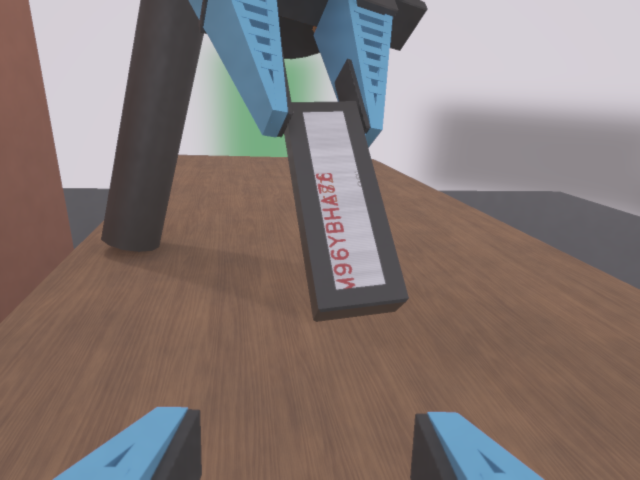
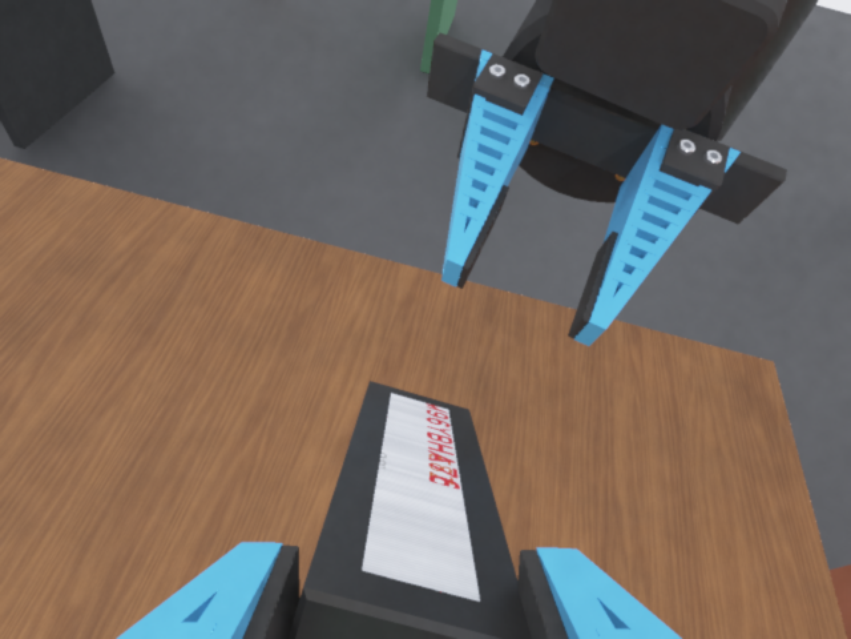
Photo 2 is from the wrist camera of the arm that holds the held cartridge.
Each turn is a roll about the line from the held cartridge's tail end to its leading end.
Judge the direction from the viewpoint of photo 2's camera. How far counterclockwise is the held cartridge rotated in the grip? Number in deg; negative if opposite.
-15
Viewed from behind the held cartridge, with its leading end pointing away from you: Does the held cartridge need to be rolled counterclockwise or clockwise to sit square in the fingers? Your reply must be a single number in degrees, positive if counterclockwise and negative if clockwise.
+15
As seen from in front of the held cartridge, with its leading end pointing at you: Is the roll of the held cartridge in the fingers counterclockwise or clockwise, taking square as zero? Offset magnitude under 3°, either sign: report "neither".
counterclockwise
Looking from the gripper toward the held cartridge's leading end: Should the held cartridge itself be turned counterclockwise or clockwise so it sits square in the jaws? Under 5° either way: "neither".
counterclockwise
